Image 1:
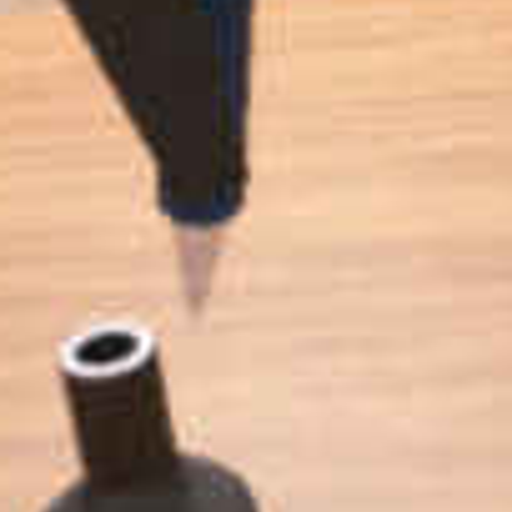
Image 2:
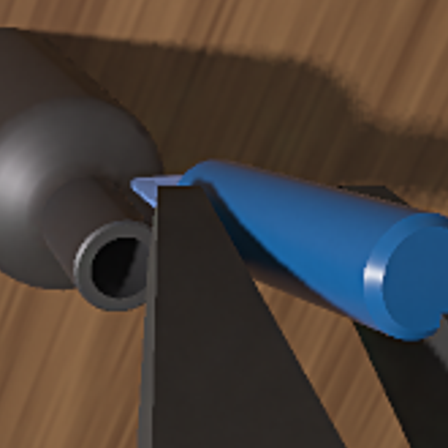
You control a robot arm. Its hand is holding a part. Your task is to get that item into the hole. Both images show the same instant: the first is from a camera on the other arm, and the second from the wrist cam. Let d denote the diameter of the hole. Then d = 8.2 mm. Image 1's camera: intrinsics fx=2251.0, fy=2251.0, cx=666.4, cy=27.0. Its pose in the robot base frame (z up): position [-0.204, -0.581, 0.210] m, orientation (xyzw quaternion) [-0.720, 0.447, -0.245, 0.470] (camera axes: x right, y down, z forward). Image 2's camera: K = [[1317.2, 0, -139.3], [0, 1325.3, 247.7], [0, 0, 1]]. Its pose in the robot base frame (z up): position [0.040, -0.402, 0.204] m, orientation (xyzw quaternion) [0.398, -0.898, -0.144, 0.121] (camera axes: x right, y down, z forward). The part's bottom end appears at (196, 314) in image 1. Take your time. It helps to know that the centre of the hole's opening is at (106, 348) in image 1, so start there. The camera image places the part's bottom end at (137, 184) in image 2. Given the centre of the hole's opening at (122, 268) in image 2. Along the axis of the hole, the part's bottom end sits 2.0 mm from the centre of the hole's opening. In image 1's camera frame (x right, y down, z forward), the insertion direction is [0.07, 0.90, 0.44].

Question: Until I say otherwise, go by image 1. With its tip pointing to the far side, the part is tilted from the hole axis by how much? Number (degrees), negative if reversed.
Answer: 9
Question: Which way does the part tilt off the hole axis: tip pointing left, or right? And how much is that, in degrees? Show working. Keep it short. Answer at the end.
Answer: Tip at (196, 314)
30 mm back along its center line: (203, 118)
If it were straight, that would be at (156, 104)
The difference has a component of 42.3 px right
At about 8.58 px/mm, that's 42.3 / 8.58 = 4.9 mm
Its rear end leans asin(4.9 / 30) = 9° that way, so its tip points left
=> 9° left
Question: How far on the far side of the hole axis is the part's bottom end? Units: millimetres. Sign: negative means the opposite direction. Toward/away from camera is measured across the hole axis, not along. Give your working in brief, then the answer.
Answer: Image 1: tip at (196, 314), hole at (106, 348)
Image 2: tip at (137, 184), hole at (122, 268)
Let g be the gap along the axis, d the offset away from image 1's camera, and s the offset to the right in image 1
s ≈ 11.5 mm
In image 1 it looks 1.6 mm out along the axis: 0.85 g + 0.53 d - 0.01 s = 1.6
In image 2 it looks -6.8 mm out along the axis: 0.46 g - 0.58 d - 0.67 s = -6.8
Solving: g = 2.0 mm, d = 0.0 mm
=> 0.0
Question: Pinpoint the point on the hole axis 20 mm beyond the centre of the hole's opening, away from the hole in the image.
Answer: (77, 210)
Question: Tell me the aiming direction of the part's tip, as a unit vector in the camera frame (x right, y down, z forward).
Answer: [-0.14, 0.85, 0.52]
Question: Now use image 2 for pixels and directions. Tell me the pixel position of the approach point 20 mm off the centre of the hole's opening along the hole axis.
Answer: (175, 335)
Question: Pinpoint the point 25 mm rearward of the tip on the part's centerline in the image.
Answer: (249, 221)
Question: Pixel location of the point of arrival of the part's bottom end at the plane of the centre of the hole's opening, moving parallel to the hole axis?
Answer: (132, 179)
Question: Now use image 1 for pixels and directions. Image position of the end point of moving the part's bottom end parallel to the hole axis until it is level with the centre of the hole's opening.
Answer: (198, 327)
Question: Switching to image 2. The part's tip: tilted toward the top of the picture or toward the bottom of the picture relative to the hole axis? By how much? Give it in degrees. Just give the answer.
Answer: 9° down
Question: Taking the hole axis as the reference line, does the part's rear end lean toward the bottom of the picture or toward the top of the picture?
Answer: Up
